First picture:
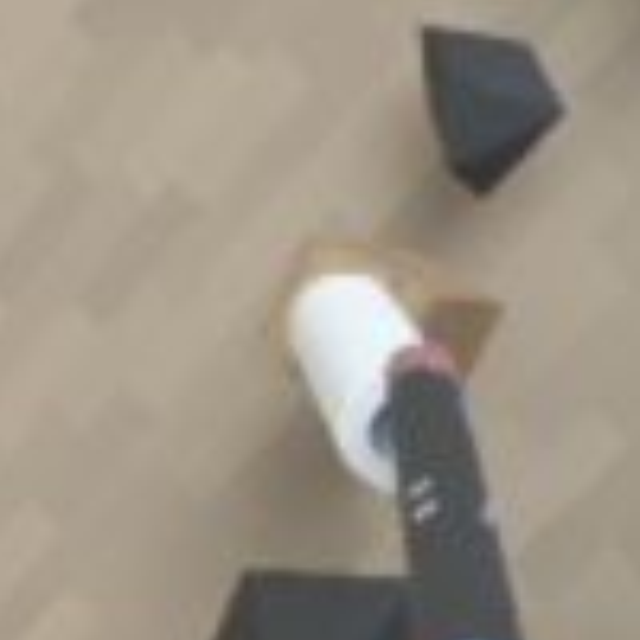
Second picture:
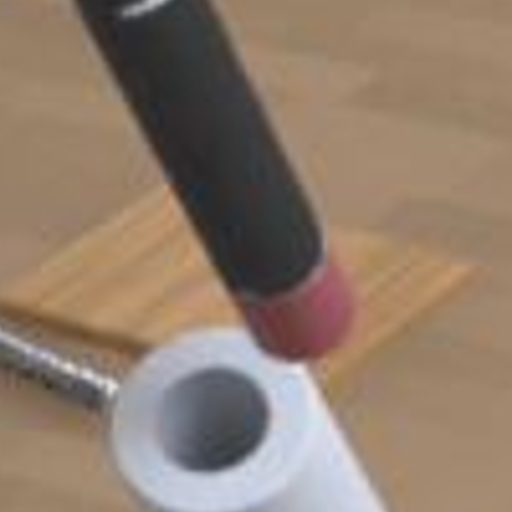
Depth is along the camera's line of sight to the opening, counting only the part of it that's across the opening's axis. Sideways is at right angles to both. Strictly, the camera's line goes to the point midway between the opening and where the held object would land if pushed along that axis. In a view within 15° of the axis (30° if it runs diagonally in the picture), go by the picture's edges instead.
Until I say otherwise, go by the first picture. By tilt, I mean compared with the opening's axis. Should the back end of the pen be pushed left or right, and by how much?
Right, 7°
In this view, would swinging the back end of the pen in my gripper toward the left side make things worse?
Yes
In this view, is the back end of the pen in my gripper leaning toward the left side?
Yes
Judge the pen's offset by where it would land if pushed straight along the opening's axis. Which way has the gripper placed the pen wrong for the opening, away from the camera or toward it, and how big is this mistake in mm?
Toward the camera, 9.0 mm.
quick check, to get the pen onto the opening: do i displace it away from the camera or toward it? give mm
away from the camera, 9.0 mm
